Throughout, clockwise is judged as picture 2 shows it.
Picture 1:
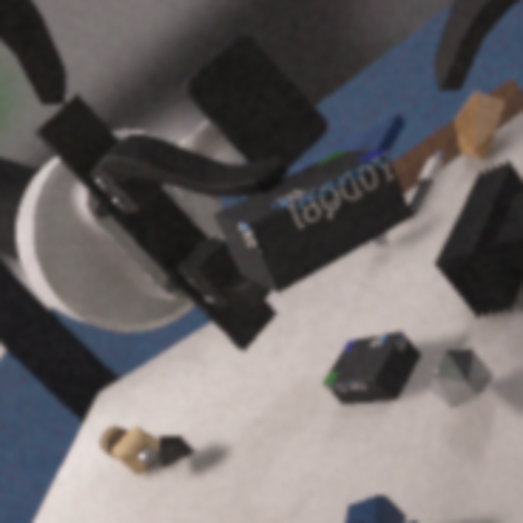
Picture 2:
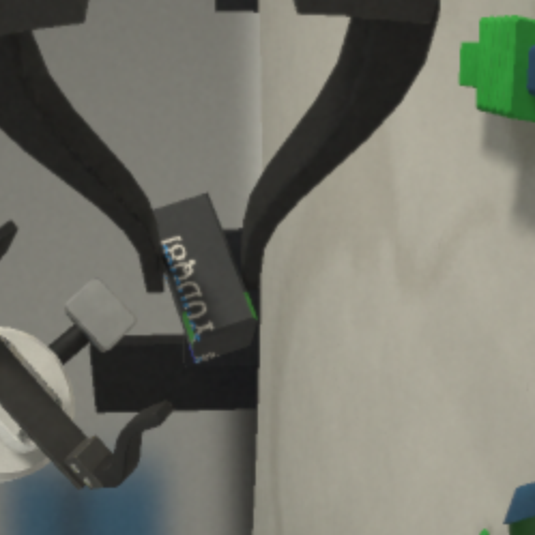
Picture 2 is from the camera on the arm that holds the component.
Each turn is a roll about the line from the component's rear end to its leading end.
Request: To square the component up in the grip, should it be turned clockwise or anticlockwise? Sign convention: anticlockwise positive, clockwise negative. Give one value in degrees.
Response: -17
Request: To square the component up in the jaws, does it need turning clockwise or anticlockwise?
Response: clockwise
